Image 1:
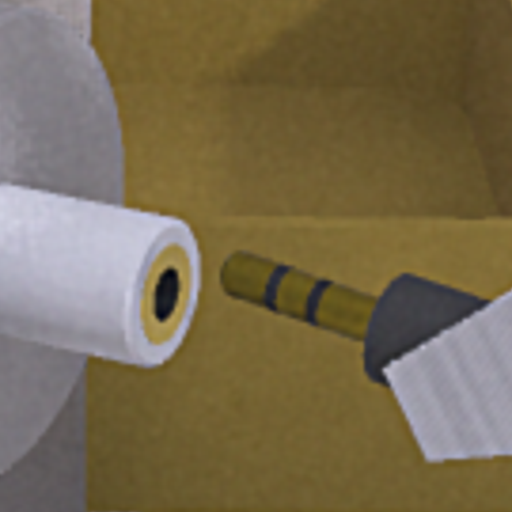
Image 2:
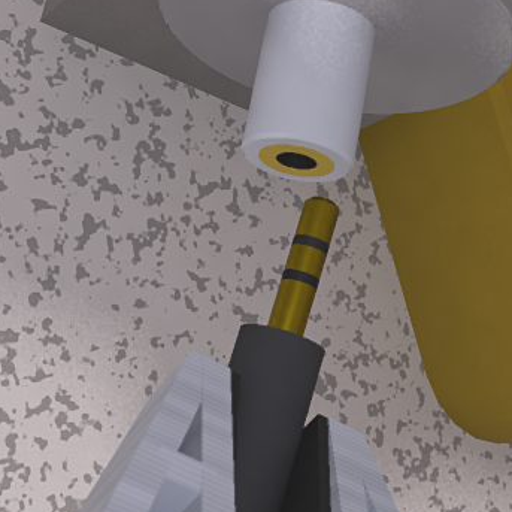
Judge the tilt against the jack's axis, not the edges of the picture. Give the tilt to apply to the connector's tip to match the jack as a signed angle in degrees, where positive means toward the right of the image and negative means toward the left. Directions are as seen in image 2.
-6°
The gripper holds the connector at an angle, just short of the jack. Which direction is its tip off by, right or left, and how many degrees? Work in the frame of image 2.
Right, 6 degrees
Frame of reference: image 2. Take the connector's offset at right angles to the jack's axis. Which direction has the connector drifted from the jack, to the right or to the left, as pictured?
It has drifted to the right.
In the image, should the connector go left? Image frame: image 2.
Yes
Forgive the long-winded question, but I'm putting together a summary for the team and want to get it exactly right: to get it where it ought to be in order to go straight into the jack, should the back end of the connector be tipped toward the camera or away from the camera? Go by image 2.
Toward
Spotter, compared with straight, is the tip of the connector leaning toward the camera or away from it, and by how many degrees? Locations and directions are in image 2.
Toward the camera, 2°
